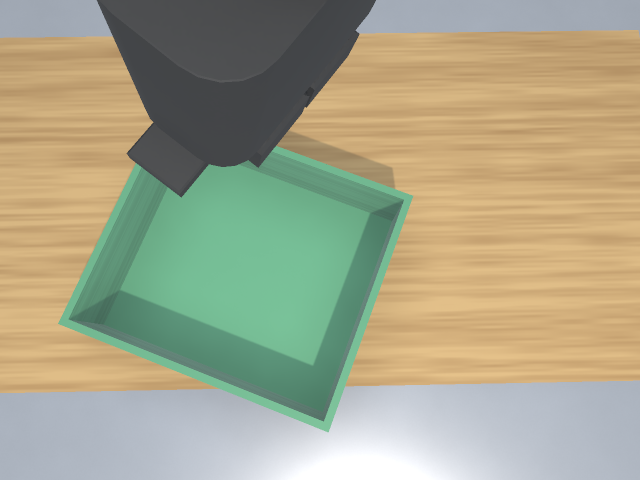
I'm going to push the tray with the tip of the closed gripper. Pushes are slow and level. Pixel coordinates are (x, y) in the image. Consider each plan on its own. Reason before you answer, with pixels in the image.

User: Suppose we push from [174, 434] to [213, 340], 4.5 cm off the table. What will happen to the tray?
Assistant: Center of mass: [248, 267]
Looking along the push, its line passes 0.3 cm right of the center of mass.
That leaves almost no lever to turn it.
Answer: It slides along with almost no turn.

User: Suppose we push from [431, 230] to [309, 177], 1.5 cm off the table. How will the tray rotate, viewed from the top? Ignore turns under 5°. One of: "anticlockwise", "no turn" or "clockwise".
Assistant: Center of mass: [248, 267]
Looking along the push, its line passes 6.7 cm right of the center of mass.
Pushing on the right turns it counterclockwise.
Answer: anticlockwise

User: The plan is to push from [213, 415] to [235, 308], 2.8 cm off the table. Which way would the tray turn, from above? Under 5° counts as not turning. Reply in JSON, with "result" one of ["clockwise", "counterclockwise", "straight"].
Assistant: Center of mass: [248, 267]
Looking along the push, its line passes 0.1 cm left of the center of mass.
That leaves almost no lever to turn it.
Answer: {"result": "straight"}
